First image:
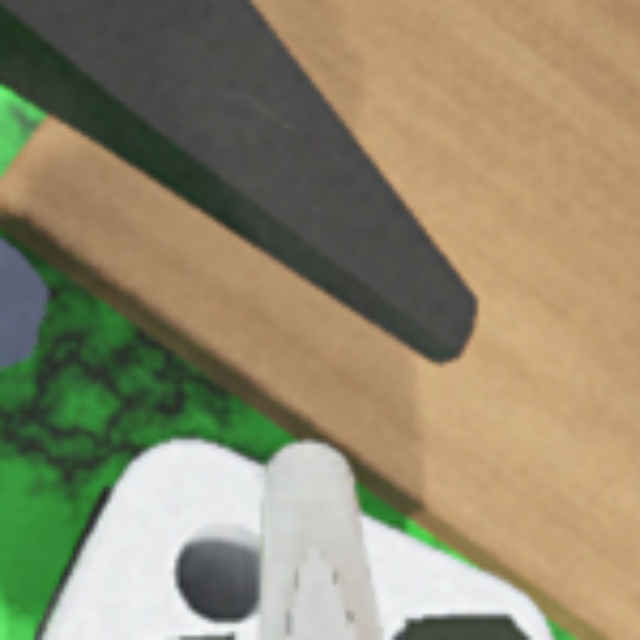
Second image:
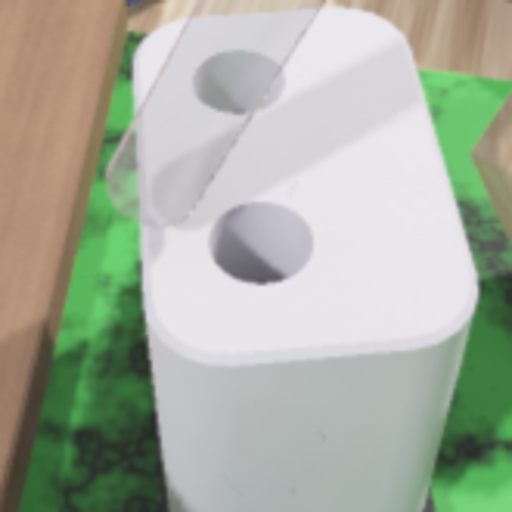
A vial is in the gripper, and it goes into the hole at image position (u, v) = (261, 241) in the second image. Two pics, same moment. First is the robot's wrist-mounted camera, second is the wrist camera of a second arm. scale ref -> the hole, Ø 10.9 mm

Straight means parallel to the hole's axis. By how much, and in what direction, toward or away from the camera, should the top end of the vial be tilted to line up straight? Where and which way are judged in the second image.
1.6° toward the camera
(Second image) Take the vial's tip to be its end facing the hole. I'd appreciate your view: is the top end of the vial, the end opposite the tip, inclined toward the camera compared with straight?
No
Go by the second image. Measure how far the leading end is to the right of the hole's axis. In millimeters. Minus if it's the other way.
-11
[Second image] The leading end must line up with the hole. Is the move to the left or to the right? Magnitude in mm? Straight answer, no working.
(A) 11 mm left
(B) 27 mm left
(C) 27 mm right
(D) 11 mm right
D
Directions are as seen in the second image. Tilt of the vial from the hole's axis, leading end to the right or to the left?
left
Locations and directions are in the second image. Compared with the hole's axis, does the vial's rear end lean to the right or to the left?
right
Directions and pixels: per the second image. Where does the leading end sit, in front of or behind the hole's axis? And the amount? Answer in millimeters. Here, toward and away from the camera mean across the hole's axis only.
3 mm behind
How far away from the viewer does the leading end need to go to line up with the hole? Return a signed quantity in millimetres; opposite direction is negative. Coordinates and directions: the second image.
-3
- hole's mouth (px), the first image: [225, 573]
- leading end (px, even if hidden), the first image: [307, 486]
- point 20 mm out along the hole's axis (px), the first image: [258, 543]
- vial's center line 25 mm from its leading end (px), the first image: [313, 546]
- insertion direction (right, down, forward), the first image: [-0.21, 0.11, 0.97]
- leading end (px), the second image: [147, 194]
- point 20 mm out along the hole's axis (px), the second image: [262, 101]
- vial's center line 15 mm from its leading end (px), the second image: [207, 91]
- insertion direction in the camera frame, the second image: [-0.02, 0.66, 0.75]
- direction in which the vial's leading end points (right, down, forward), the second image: [-0.44, 0.64, 0.63]
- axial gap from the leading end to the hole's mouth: 5 mm
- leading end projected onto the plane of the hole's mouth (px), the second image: [150, 222]
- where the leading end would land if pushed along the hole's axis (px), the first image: [299, 494]
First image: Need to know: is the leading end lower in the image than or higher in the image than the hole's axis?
higher
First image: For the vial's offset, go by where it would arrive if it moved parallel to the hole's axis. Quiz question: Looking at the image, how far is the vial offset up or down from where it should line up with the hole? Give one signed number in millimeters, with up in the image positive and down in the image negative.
+9 mm
